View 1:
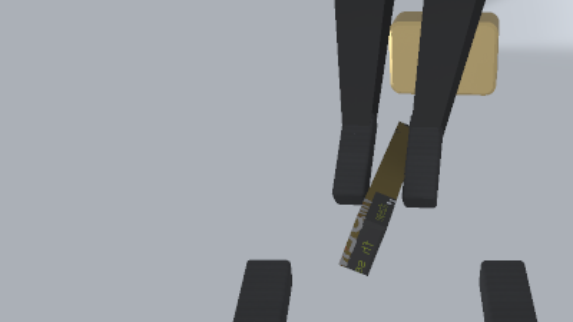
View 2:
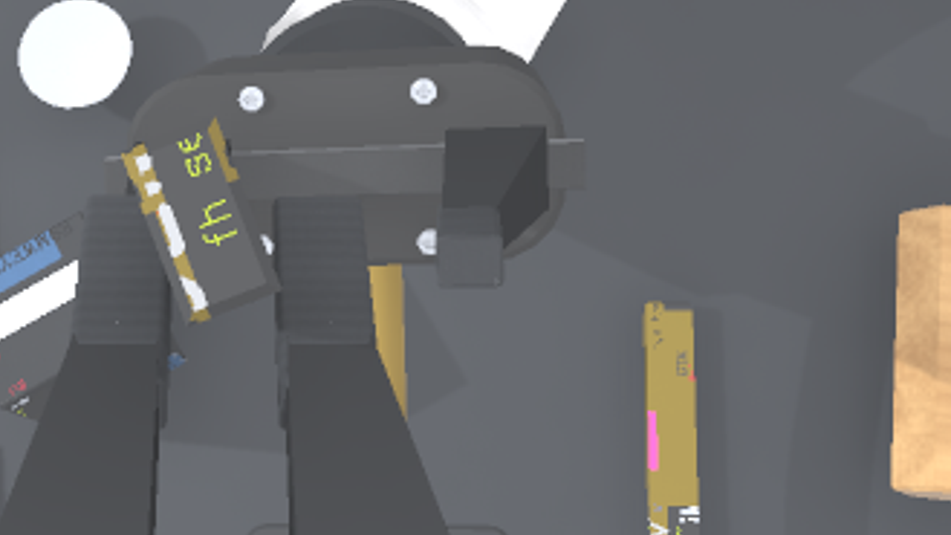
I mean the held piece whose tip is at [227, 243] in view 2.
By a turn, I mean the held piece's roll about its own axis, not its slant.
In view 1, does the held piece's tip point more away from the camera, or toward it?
Toward

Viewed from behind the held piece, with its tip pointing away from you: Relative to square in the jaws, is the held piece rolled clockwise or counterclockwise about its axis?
Counterclockwise
